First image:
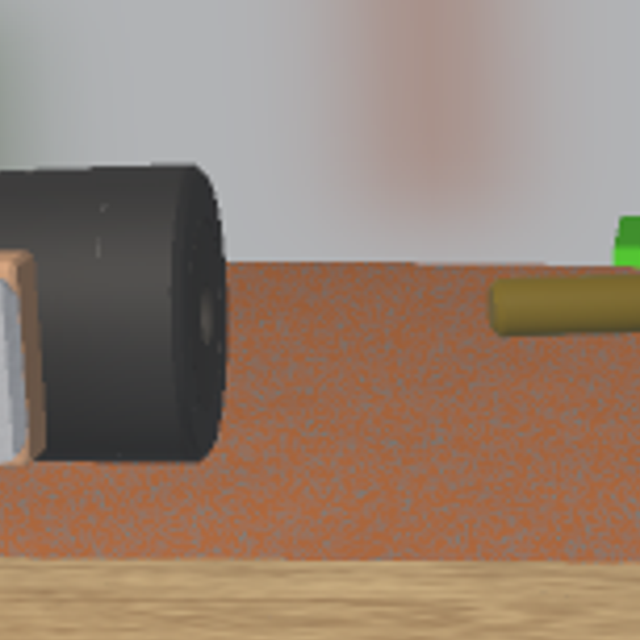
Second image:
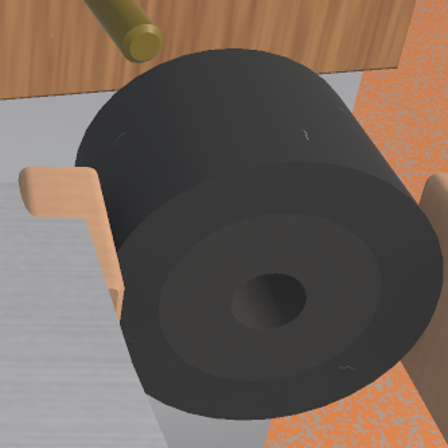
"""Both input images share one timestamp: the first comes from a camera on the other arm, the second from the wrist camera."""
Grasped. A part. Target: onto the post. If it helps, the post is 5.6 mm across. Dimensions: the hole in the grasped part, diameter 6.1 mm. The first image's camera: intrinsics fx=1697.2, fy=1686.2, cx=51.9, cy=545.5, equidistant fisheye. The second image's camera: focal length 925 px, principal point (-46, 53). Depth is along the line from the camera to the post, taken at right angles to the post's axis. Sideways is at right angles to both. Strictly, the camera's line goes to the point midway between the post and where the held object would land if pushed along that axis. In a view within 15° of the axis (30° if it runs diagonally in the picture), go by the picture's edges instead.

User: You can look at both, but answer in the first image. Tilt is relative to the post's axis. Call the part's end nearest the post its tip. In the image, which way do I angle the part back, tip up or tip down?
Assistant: Tip up
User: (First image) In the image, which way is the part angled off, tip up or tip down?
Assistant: Tip down
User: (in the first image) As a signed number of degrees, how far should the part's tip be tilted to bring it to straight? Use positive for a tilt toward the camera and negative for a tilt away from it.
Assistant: -10°
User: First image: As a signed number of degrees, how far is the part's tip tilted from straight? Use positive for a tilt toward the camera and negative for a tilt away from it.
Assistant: +10°
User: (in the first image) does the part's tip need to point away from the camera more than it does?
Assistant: yes
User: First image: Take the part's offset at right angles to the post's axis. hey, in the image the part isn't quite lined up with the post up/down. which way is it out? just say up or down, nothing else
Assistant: up
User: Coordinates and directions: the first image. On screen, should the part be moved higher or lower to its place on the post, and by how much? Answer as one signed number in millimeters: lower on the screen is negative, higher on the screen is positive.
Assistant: -0.7 mm
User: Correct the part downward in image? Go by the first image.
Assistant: Yes
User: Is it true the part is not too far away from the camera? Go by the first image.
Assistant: No
